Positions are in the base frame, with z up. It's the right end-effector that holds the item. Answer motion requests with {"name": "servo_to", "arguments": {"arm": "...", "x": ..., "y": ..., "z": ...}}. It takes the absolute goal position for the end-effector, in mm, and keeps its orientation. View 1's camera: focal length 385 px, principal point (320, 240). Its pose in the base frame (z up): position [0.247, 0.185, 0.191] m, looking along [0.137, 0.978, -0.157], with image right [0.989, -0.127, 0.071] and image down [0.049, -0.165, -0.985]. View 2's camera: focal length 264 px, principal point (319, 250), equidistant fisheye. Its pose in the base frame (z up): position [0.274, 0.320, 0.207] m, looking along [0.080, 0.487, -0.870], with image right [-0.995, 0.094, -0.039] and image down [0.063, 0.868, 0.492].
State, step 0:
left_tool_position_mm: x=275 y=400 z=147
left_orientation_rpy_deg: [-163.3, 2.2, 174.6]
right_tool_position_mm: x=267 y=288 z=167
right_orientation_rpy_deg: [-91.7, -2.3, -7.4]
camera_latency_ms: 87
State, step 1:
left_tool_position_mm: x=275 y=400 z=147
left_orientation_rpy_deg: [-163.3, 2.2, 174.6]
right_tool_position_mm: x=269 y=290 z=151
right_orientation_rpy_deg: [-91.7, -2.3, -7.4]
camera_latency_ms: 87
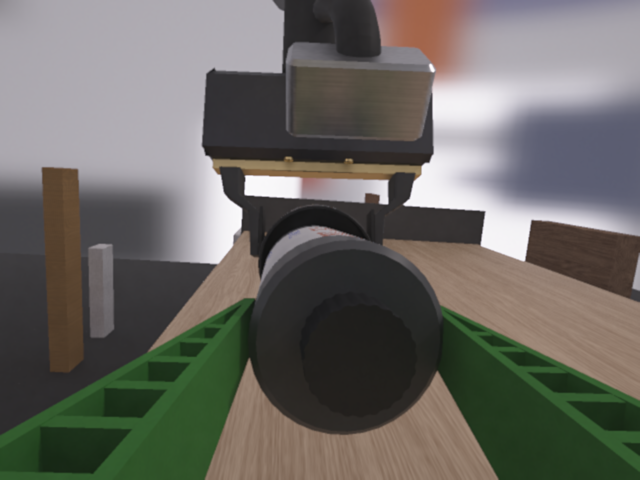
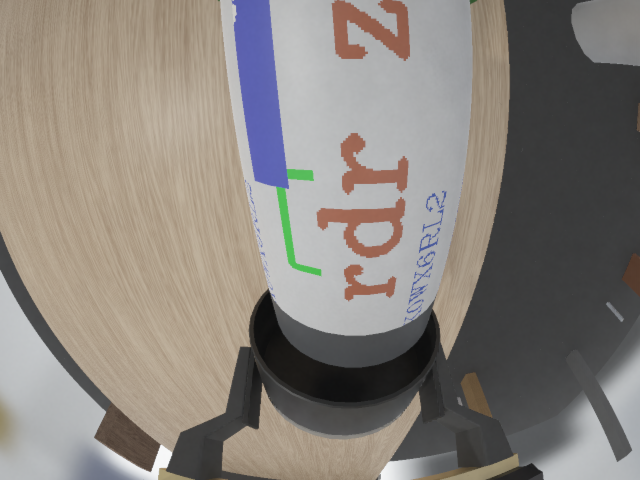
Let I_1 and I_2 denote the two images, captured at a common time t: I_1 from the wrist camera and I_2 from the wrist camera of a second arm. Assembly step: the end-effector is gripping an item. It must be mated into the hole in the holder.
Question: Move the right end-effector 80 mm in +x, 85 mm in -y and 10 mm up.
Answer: {"name": "servo_to", "arguments": {"arm": "right", "x": 349, "y": 205, "z": 161}}
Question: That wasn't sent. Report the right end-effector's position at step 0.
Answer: x=267 y=288 z=167
